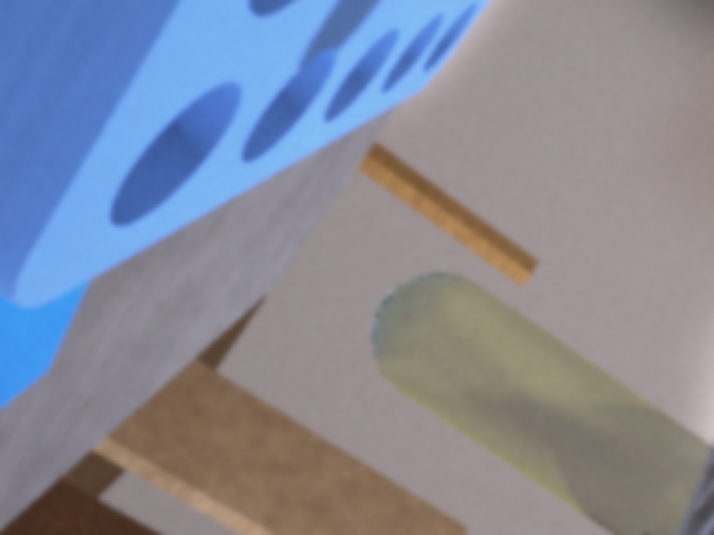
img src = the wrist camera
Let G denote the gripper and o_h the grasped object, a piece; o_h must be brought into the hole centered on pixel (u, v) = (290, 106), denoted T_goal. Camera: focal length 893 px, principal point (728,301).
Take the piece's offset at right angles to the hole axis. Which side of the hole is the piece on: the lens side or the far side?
the lens side
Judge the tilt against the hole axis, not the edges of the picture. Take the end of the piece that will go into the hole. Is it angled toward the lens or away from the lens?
Away from the lens
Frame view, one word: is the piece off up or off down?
down
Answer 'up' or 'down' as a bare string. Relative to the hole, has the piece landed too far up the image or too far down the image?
down
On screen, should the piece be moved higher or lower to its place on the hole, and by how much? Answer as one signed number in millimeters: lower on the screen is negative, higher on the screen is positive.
+14 mm
